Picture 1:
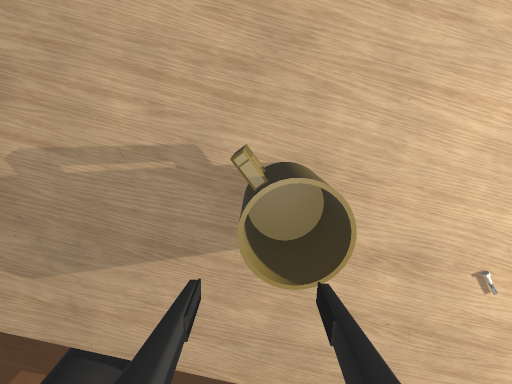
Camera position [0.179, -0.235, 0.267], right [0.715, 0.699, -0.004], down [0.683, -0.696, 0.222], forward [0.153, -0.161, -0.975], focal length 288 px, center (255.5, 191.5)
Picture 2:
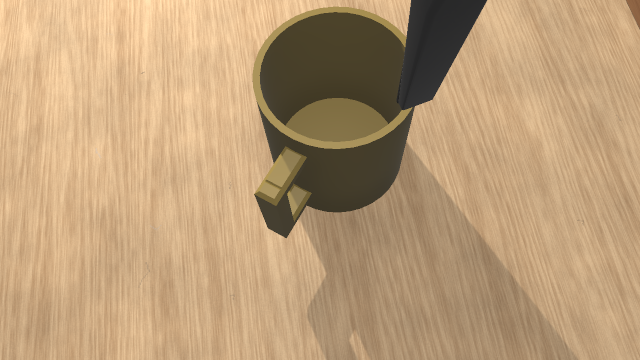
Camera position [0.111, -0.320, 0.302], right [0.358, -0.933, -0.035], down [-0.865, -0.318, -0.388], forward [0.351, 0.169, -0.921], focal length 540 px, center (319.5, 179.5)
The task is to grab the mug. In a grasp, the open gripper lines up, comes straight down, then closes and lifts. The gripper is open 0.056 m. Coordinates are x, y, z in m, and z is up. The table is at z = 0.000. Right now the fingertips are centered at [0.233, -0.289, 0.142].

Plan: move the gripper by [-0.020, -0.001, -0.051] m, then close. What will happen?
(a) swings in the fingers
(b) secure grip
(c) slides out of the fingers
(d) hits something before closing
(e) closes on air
e

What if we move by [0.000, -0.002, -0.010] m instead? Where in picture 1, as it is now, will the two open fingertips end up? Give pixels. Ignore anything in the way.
[202, 280] and [310, 283]

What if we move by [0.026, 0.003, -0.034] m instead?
[246, 280] and [337, 283]

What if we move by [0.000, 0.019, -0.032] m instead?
[233, 237] and [330, 240]

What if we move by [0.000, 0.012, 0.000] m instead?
[217, 272] and [334, 276]

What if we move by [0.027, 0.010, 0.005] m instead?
[255, 317] and [372, 321]

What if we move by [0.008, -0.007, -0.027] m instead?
[212, 280] and [307, 283]

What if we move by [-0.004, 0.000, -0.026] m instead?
[204, 258] and [302, 261]
